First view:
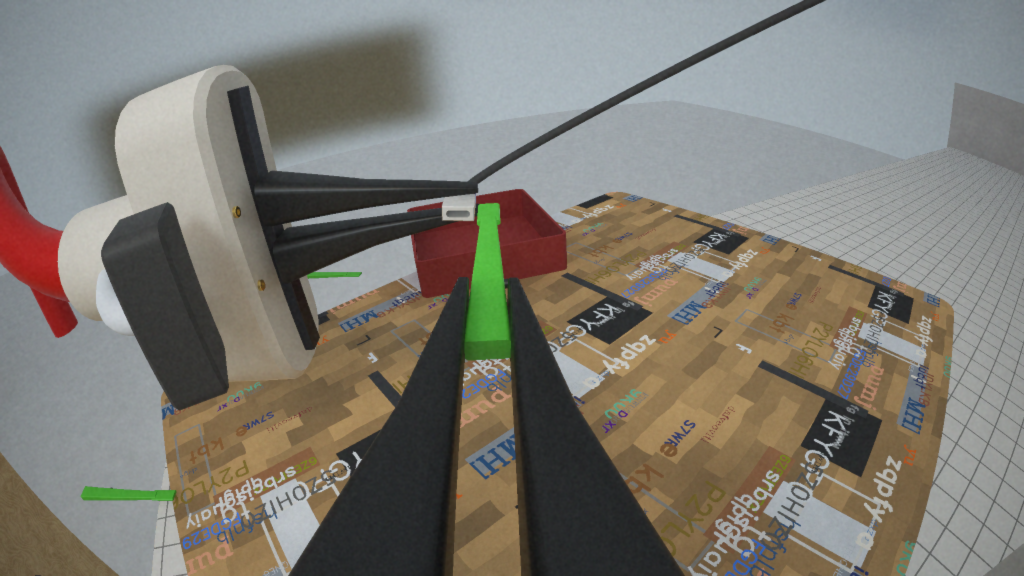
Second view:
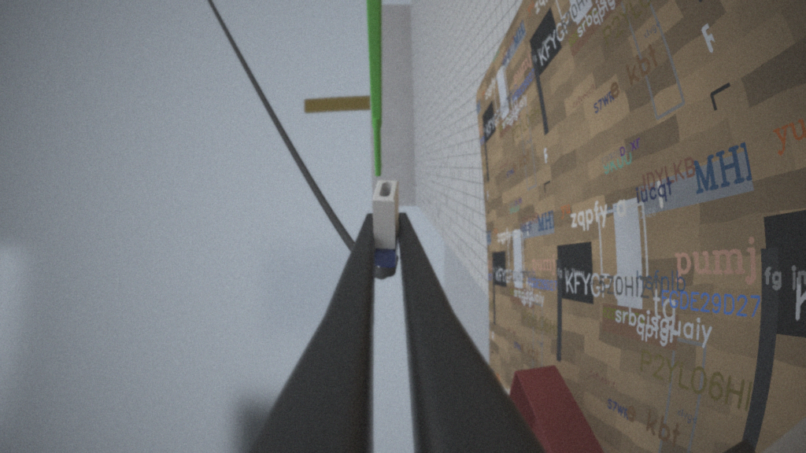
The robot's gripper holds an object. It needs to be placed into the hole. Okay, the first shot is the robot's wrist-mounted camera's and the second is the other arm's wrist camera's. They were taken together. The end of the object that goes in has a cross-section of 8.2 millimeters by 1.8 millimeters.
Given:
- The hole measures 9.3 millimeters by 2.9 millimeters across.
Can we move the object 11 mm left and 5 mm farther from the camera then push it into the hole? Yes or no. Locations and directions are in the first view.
No. Twist the object 4 degrees clockwise, as seen from its back end. Then make that move, and push it straight in.
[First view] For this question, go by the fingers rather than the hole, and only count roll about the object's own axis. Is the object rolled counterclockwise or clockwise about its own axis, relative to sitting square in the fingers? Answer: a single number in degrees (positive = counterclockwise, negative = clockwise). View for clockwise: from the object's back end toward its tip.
+4
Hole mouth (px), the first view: (458,213)
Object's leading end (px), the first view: (488,205)
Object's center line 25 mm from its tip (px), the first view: (488,230)
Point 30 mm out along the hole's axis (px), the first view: (452,246)
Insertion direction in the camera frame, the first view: [-0.03, -0.49, 0.87]
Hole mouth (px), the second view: (385,189)
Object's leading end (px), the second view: (378,171)
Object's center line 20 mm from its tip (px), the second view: (376,108)
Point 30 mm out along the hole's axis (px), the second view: (383,81)
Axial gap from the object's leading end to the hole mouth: 0 mm
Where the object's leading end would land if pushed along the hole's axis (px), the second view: (378,171)
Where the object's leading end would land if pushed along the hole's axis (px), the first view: (488,205)
